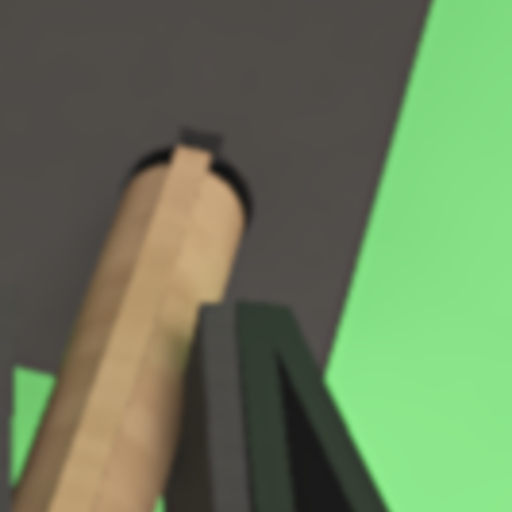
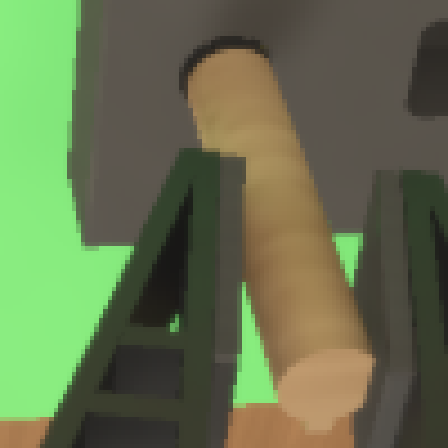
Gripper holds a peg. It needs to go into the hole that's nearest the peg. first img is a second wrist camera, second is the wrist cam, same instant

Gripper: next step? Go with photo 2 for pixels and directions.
It's lined up and straight, so guide it straight in.
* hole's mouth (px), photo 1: (185, 202)
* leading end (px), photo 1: (180, 216)
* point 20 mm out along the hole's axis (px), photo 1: (130, 364)
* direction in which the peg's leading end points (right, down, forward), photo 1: [0.31, -0.62, 0.72]
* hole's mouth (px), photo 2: (227, 74)
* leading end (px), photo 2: (230, 84)
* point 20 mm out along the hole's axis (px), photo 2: (270, 205)
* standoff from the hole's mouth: 1.8 mm
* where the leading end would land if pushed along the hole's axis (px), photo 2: (227, 73)
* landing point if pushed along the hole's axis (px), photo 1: (185, 203)
